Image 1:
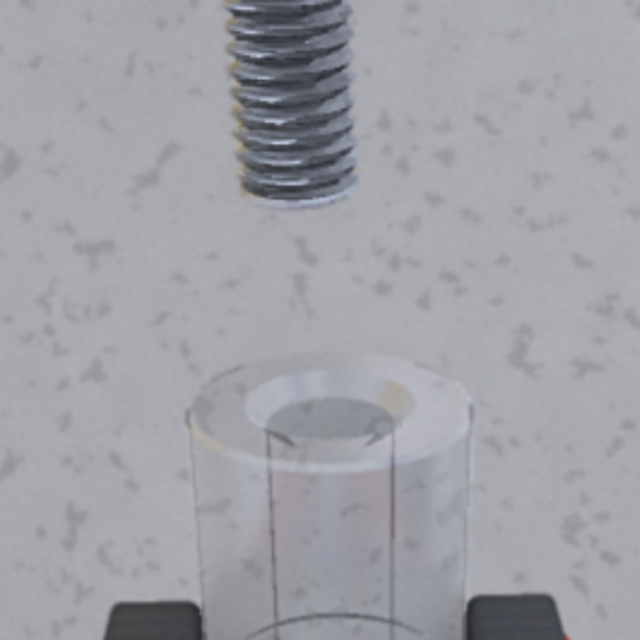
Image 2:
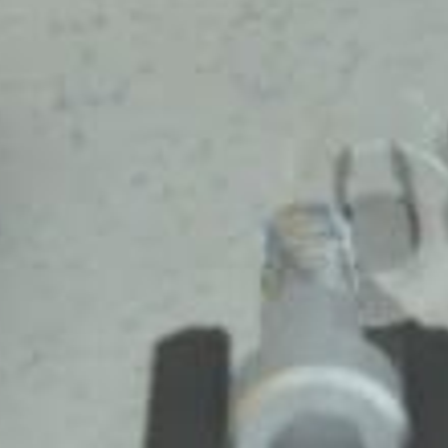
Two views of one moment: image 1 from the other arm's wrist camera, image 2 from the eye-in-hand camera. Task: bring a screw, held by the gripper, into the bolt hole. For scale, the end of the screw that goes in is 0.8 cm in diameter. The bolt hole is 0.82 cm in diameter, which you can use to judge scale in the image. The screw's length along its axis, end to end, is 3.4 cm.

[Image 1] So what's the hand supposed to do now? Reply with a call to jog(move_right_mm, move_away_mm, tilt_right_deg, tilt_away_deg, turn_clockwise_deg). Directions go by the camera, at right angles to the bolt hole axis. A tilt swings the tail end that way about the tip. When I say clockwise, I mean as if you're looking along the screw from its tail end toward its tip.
jog(1.7, -7.9, 2, 4, 0)
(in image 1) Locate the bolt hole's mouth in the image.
(330, 403)
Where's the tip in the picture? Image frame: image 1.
(298, 190)
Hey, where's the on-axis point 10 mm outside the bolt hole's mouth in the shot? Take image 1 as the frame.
(326, 249)
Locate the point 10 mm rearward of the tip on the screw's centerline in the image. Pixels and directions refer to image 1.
(288, 27)
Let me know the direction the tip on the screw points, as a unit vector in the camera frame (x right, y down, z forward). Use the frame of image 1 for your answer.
[0.02, 0.82, 0.58]
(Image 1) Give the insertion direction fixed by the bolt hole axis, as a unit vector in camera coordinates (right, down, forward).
[0.00, 0.85, 0.52]
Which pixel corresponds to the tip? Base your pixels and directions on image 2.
(306, 239)
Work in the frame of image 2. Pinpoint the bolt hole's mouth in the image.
(379, 238)
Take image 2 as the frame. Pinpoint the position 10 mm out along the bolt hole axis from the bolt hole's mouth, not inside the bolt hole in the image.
(383, 277)
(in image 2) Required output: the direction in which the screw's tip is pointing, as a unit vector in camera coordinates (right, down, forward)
[-0.03, -0.47, 0.88]
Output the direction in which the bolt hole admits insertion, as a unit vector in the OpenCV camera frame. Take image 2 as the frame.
[0.00, -0.41, 0.91]
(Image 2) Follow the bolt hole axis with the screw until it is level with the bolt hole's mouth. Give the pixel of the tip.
(306, 196)
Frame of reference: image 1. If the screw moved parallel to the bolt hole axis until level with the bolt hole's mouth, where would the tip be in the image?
(303, 357)
